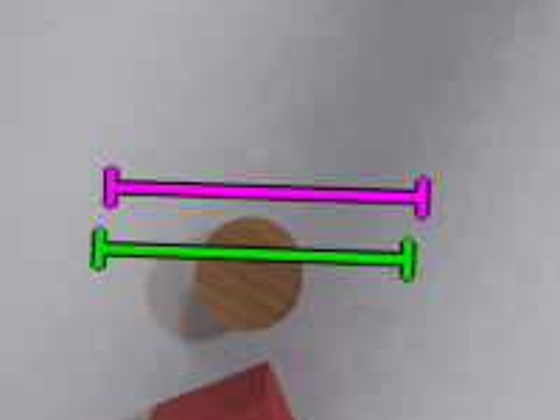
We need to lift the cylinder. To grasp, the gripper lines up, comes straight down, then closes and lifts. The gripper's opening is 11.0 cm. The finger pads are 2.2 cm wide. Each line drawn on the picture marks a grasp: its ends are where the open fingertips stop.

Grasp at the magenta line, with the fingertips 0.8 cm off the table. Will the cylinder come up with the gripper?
No.
